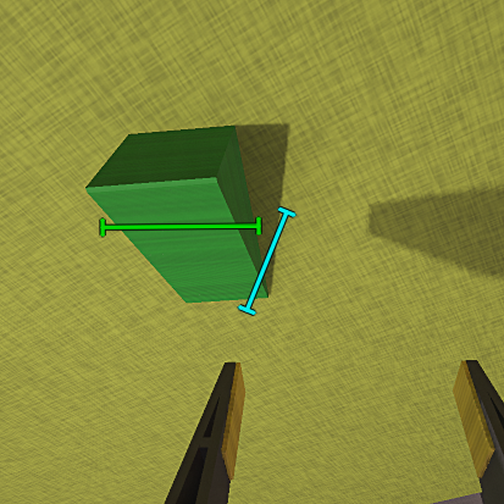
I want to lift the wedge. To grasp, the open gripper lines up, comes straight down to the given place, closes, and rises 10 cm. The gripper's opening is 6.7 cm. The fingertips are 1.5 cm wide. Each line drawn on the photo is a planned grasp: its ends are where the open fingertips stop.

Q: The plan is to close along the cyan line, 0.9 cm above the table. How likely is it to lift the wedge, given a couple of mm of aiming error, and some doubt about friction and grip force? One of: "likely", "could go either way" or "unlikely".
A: unlikely
